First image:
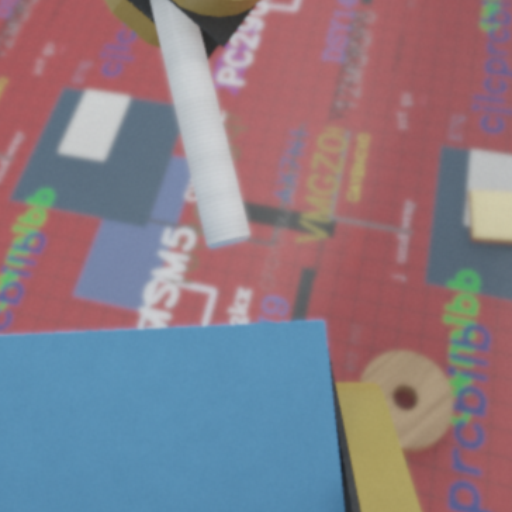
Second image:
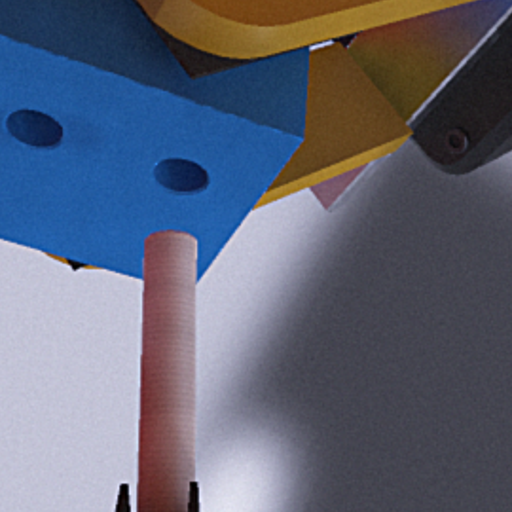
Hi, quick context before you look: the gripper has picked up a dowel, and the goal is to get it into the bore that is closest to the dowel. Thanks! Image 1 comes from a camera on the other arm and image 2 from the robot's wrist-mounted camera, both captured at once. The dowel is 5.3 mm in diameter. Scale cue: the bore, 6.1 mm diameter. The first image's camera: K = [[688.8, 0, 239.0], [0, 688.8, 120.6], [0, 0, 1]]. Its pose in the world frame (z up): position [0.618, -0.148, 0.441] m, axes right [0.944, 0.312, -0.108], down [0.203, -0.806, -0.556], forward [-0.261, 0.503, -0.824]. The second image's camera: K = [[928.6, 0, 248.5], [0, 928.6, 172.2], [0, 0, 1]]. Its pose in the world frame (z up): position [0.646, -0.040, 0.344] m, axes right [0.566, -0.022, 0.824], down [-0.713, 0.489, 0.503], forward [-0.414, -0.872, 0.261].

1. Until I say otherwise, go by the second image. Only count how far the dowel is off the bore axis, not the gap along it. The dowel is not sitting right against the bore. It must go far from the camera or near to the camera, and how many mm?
Far from the camera, by 4.0 mm.
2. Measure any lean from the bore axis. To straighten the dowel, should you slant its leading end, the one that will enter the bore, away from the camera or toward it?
away
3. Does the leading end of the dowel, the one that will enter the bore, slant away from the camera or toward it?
toward
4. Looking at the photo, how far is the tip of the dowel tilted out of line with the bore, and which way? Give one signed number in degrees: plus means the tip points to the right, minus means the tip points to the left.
-8°
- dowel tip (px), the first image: [229, 244]
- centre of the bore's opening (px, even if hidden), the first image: [199, 339]
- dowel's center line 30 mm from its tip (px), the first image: [174, 14]
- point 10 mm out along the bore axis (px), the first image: [197, 250]
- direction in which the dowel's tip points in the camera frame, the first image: [0.24, 0.95, -0.22]
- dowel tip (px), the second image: [170, 237]
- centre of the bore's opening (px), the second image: [179, 177]
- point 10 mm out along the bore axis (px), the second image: [167, 251]
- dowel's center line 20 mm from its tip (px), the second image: [167, 440]
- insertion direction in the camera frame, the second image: [0.09, -0.78, 0.62]
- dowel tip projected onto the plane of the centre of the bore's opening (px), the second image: [184, 155]
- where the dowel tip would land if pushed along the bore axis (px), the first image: [234, 338]
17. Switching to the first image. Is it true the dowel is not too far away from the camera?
No
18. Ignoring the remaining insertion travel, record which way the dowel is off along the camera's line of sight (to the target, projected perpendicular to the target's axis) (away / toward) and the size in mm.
Away, 1.0 mm
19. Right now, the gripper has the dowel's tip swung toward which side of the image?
Right
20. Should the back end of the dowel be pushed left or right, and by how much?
Right, 11°
